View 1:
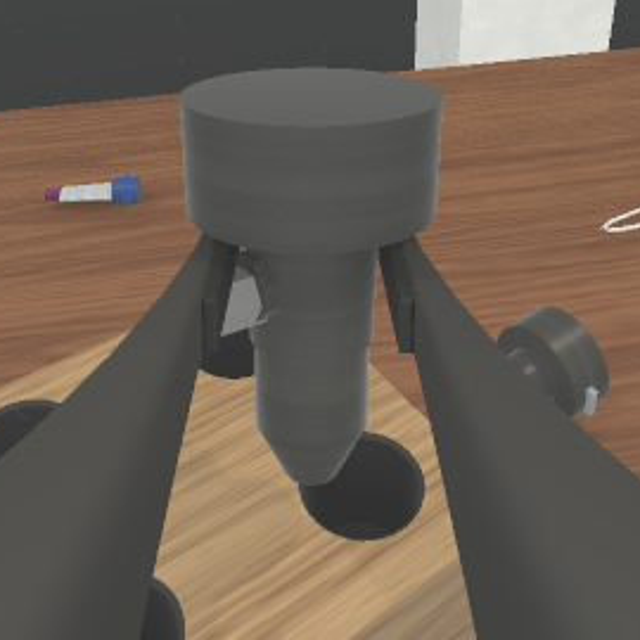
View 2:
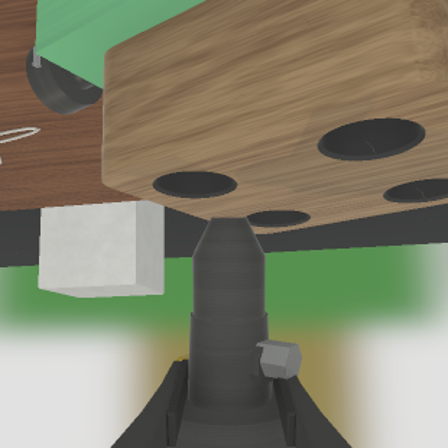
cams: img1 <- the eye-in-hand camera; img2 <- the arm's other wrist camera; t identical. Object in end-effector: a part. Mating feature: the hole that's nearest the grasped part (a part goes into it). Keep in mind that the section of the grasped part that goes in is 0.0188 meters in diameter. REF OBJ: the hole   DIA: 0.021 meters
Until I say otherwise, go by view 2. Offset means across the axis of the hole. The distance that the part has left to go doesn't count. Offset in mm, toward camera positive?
5.4 mm
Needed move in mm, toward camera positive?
-5.4 mm
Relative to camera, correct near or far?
Far
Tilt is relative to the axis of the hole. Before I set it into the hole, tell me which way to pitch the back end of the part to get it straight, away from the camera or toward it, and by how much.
Toward the camera by 14.8°
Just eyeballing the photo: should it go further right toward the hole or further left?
It should go further left.
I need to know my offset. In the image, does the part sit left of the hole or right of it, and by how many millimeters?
Right of it, 8.7 mm
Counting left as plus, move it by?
8.7 mm
